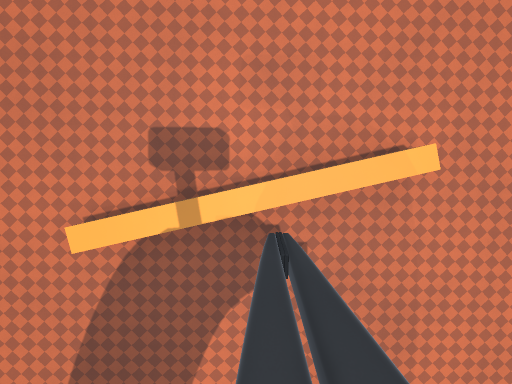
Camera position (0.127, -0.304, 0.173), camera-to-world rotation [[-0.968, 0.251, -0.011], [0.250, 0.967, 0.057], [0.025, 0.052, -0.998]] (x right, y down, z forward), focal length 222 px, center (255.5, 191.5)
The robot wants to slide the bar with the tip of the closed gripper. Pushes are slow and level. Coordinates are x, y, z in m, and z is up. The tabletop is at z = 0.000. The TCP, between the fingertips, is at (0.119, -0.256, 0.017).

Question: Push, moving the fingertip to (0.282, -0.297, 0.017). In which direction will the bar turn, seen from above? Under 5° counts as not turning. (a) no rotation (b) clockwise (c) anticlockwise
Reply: a

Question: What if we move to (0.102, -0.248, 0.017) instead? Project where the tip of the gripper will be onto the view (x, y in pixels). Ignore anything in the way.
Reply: (303, 246)

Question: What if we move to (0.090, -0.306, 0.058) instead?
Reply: (317, 158)
